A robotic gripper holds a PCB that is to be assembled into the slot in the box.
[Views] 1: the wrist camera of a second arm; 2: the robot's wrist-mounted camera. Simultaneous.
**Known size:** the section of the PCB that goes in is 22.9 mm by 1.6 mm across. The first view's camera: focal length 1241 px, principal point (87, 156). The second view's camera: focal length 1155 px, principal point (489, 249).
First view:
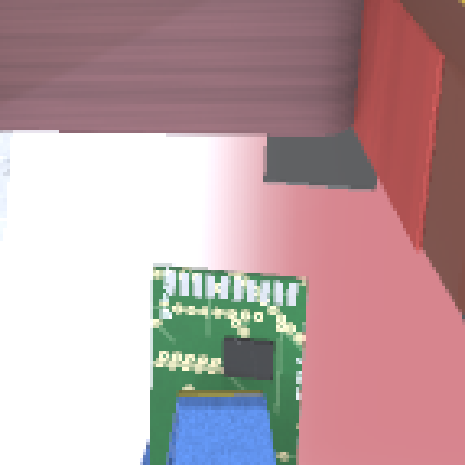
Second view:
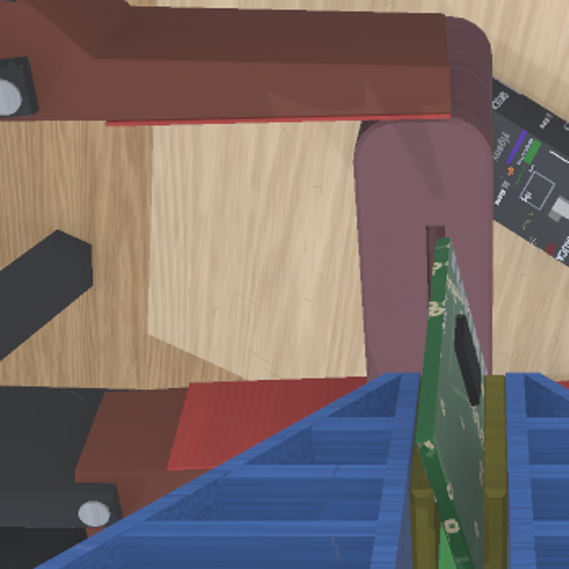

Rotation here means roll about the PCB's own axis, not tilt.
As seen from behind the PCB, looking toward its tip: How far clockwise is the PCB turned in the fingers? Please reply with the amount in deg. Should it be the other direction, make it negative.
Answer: -13
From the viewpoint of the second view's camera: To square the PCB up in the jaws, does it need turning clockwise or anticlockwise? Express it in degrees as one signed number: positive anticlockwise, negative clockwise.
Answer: -13
